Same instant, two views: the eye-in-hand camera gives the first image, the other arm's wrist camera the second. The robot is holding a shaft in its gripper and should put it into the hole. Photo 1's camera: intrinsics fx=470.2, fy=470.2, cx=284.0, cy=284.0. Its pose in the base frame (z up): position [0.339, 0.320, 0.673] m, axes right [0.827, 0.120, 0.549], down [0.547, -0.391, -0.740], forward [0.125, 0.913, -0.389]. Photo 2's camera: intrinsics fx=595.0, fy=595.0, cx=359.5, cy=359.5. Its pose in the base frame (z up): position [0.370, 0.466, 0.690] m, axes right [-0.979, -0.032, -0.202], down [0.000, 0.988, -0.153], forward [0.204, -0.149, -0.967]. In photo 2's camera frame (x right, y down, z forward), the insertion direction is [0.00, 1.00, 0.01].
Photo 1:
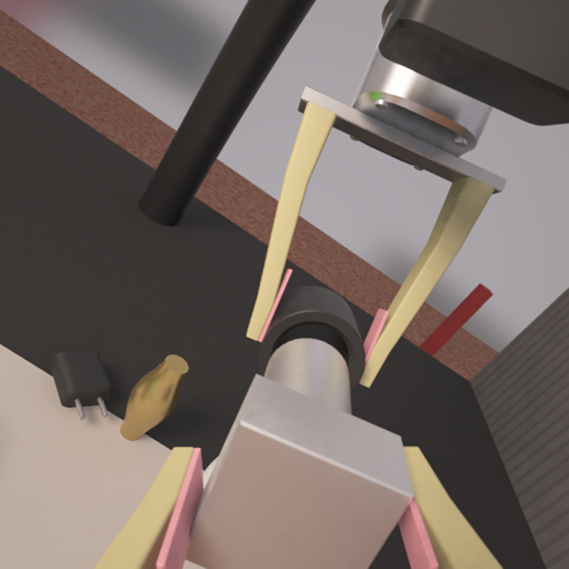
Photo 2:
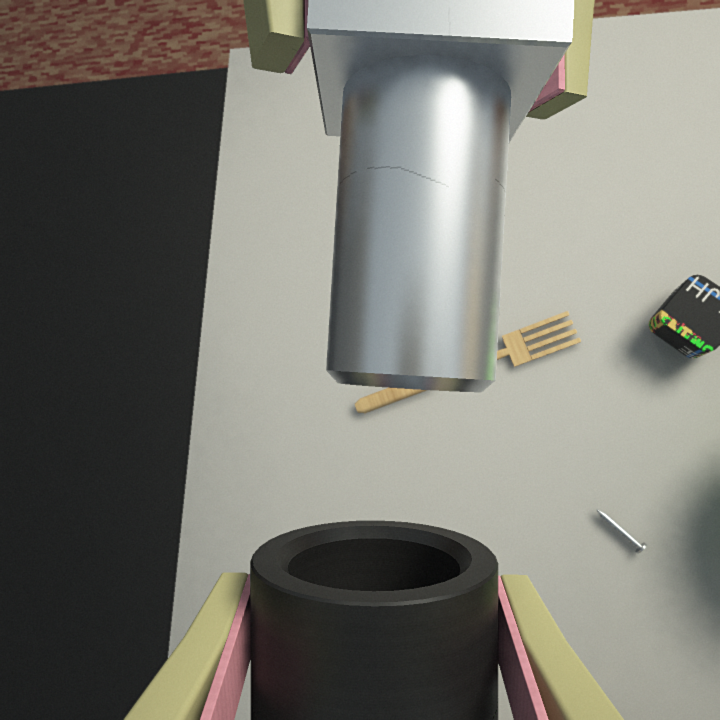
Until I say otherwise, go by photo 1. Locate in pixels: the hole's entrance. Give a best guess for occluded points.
[312, 360]
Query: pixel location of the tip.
[307, 374]
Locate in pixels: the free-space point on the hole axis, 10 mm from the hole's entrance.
[312, 371]
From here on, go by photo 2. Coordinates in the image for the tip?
[409, 387]
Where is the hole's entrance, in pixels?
[373, 553]
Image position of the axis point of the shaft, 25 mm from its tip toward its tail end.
[417, 237]
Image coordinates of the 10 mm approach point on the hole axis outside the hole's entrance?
[373, 497]
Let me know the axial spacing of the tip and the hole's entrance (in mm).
30 mm
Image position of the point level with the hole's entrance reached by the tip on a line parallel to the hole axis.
[409, 567]
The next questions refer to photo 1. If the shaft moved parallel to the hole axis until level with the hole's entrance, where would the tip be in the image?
[306, 340]
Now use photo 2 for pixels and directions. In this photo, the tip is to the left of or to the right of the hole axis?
right
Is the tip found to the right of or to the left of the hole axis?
right
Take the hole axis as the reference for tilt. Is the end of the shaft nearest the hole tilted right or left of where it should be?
left
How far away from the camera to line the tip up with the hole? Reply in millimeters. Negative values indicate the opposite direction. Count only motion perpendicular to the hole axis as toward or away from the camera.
7
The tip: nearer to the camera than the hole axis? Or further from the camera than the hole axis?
nearer
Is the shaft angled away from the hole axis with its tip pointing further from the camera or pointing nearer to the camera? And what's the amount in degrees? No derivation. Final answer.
nearer, 1.7°
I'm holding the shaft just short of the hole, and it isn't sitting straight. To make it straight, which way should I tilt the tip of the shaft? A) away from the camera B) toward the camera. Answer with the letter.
A
